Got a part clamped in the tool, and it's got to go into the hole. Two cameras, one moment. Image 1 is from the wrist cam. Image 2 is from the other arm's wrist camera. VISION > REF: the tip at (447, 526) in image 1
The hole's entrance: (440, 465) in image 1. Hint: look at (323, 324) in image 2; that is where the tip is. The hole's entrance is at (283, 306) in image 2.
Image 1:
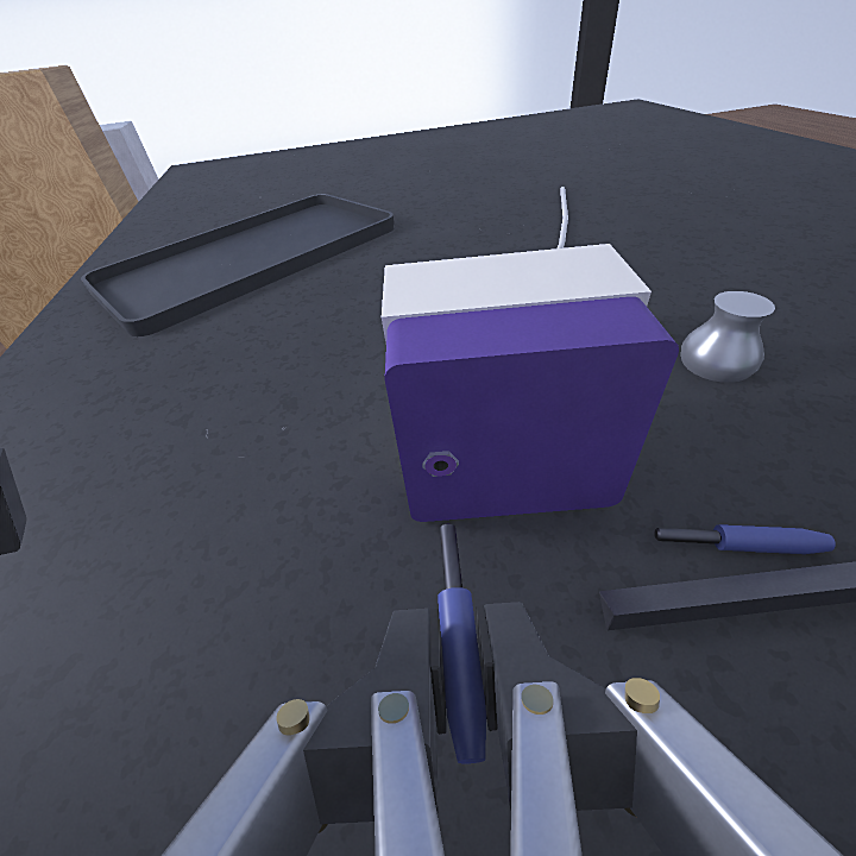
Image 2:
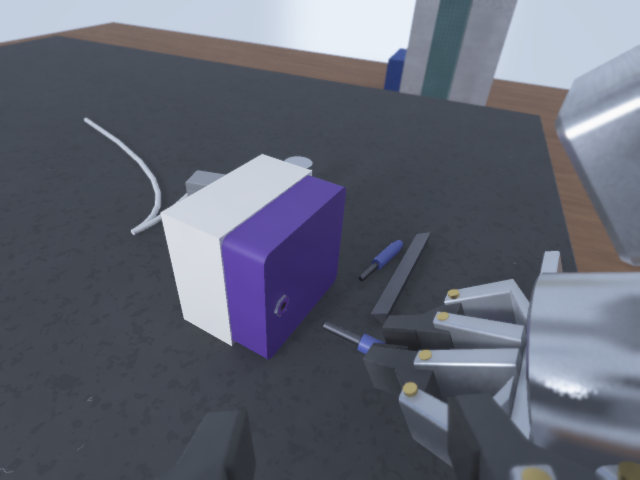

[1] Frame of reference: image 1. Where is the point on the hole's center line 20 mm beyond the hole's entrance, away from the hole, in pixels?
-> (445, 524)
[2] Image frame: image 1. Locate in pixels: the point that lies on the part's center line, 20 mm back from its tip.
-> (455, 604)
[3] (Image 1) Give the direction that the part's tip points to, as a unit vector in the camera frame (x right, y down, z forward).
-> [-0.06, -0.69, 0.72]
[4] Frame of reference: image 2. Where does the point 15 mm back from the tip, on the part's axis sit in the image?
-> (355, 338)
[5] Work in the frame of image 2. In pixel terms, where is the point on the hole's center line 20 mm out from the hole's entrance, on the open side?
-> (321, 325)
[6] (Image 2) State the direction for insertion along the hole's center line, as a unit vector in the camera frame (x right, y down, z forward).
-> [-0.86, -0.34, 0.37]
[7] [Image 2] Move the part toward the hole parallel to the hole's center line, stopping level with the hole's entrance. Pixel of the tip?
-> (283, 304)
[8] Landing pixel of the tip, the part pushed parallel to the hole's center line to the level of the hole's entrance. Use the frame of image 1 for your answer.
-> (442, 464)
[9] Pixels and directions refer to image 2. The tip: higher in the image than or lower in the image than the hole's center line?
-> Higher
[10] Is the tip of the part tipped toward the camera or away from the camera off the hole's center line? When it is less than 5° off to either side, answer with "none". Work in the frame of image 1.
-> none
